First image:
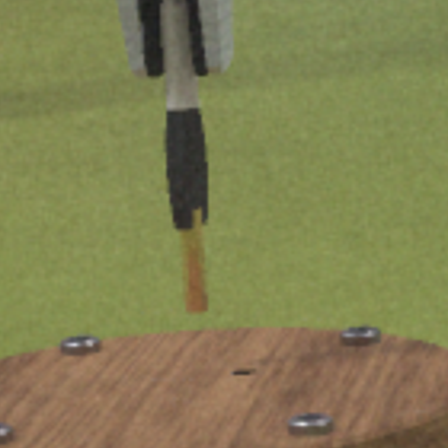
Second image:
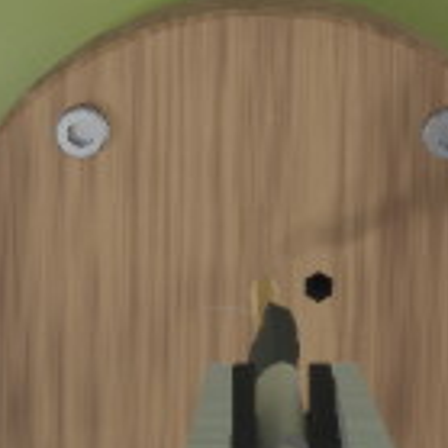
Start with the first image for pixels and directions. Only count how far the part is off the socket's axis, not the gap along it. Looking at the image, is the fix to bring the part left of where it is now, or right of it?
The fix is to bring it right.
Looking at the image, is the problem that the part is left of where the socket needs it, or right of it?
It's left of it.
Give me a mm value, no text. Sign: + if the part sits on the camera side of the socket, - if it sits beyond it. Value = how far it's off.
-4
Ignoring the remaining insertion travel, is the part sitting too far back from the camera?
Yes.
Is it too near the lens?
No
